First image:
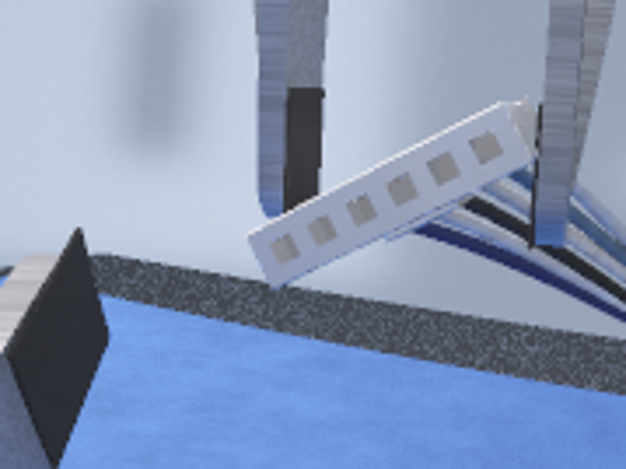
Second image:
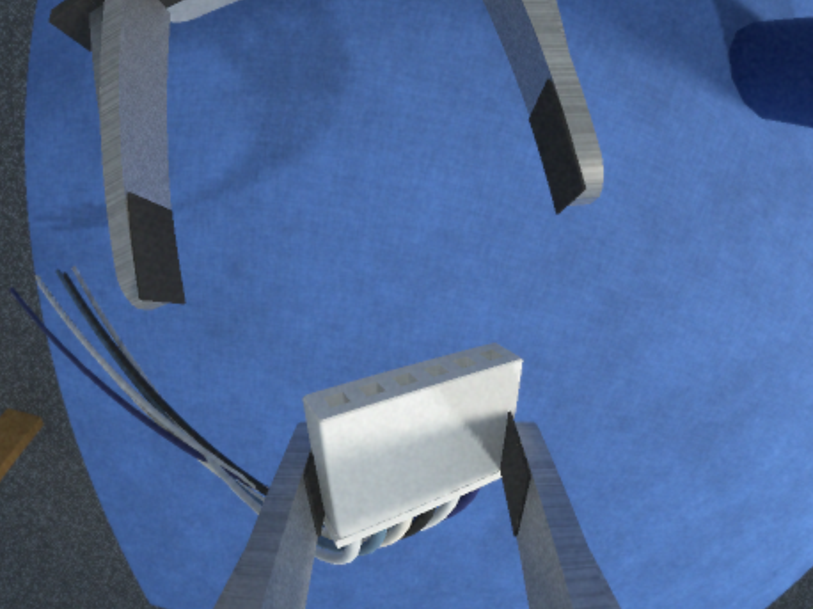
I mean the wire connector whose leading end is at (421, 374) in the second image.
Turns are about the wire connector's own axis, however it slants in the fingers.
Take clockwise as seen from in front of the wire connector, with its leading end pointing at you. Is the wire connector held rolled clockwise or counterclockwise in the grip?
Counterclockwise
